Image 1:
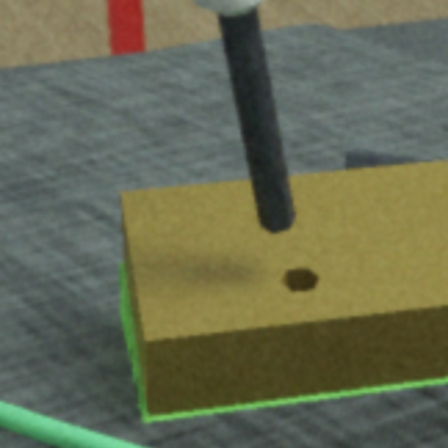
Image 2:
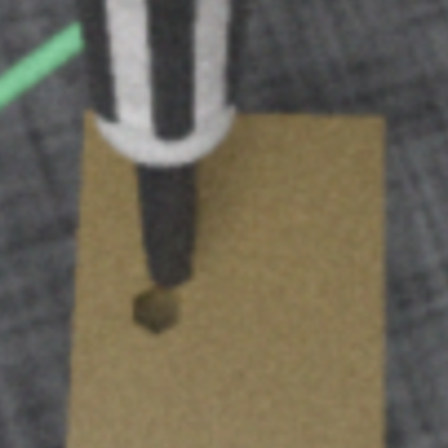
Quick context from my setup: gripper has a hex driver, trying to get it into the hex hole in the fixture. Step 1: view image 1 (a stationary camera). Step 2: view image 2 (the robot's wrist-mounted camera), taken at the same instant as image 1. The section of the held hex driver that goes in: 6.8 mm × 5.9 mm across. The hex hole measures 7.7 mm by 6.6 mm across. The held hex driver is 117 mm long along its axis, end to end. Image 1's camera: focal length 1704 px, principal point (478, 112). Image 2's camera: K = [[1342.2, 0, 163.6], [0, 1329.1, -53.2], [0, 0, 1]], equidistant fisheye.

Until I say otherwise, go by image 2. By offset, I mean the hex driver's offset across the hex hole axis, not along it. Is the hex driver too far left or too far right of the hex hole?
right
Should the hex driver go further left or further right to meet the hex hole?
left
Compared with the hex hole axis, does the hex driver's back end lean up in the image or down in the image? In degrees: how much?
up, 9.2°
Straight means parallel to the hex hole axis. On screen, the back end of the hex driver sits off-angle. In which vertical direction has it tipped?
Up
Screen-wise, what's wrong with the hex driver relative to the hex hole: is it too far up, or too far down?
It's too far up on the screen.
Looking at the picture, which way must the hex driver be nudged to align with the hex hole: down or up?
Down
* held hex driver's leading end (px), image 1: (278, 223)
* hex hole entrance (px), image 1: (300, 279)
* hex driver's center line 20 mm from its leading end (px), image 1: (261, 137)
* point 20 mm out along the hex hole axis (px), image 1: (302, 195)
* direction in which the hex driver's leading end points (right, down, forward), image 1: [0.08, 0.80, 0.60]
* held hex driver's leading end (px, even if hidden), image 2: (170, 268)
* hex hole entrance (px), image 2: (157, 309)
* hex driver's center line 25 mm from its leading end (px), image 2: (167, 200)
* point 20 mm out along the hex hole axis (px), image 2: (152, 287)
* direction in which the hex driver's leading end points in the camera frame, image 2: [0.02, 0.54, 0.84]
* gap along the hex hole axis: 0.0124 m
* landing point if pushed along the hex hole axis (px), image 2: (171, 283)
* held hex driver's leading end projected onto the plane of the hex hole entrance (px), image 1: (277, 275)
